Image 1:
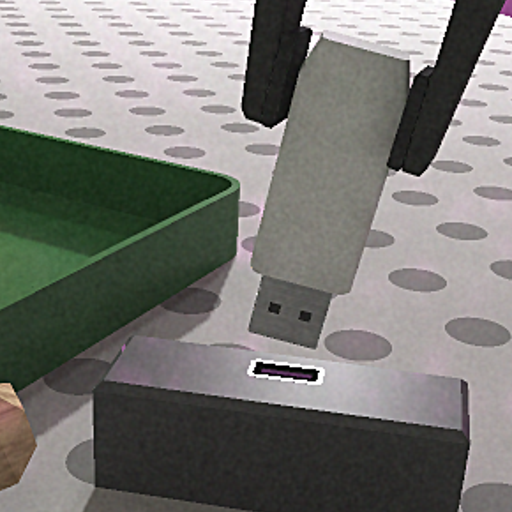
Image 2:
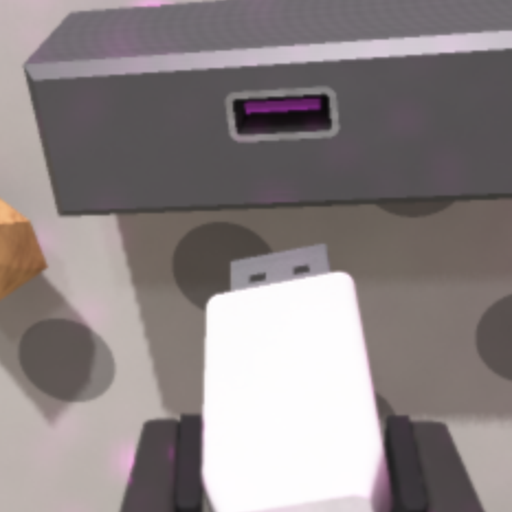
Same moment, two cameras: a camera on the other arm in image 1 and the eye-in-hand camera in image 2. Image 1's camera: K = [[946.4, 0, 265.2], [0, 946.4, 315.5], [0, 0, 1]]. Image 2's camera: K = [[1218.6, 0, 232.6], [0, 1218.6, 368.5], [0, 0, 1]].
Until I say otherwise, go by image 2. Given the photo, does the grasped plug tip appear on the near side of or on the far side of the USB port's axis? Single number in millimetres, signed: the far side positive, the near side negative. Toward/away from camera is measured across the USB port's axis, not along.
13
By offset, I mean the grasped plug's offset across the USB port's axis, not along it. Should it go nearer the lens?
Yes
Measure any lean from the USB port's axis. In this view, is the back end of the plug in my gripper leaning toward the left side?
No
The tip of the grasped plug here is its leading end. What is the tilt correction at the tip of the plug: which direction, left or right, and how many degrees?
Right, 10°
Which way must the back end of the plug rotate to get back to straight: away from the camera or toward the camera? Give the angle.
Away from the camera, 4°
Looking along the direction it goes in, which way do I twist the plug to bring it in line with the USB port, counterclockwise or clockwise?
Twist it 4° clockwise.
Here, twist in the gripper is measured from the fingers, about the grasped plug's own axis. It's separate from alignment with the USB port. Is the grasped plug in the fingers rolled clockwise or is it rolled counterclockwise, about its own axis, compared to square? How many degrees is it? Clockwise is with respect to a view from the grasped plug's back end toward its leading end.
counterclockwise, 13°
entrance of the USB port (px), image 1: [286, 371]
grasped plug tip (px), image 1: [282, 335]
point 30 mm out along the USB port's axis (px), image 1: [297, 224]
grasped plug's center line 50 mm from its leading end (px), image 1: [365, 46]
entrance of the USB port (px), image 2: [282, 114]
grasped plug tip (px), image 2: [281, 267]
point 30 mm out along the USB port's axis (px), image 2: [240, 223]
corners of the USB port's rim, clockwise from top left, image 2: [231, 99], [328, 93], [332, 130], [236, 135]
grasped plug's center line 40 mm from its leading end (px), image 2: [295, 465]
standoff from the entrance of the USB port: 15 mm
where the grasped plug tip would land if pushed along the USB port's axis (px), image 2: [297, 213]
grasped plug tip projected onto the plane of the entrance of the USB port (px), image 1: [277, 409]
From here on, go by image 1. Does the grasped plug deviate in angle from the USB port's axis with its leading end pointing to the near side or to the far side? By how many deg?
far side, 1°
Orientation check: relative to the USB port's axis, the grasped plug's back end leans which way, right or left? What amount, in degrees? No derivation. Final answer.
right, 11°
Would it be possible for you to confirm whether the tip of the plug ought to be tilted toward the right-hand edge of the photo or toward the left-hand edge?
It ought to be tilted toward the right-hand edge.
